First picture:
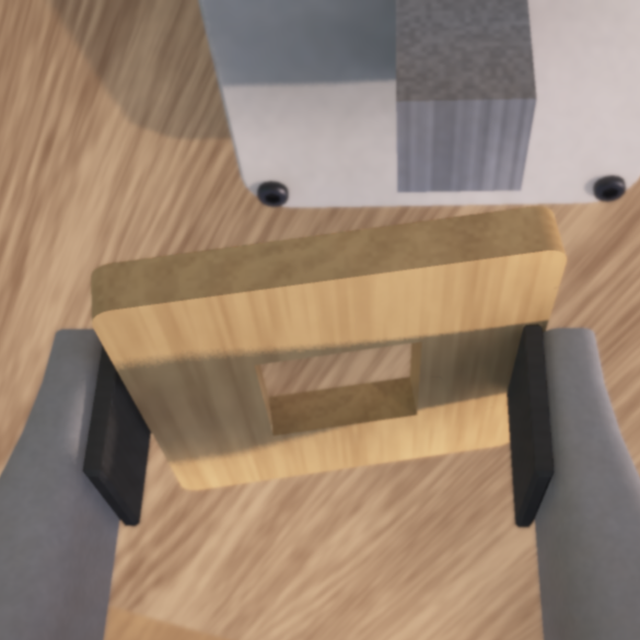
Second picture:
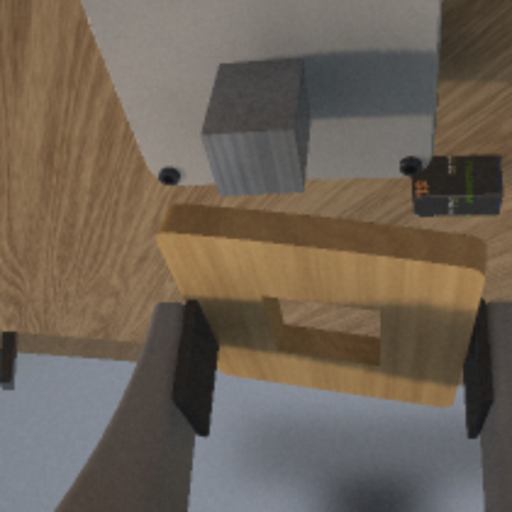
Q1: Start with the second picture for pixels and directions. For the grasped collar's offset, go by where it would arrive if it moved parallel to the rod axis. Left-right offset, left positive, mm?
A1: -16.5 mm
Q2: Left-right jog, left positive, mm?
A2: 16.5 mm
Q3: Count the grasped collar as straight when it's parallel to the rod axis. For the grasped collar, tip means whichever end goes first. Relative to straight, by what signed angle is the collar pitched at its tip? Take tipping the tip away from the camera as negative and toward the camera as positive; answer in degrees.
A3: +1.7°
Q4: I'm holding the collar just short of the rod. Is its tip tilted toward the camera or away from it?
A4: Toward the camera.
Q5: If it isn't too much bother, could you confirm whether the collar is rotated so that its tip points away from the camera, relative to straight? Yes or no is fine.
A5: No
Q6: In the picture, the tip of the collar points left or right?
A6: right
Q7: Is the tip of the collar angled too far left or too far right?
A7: Too far right
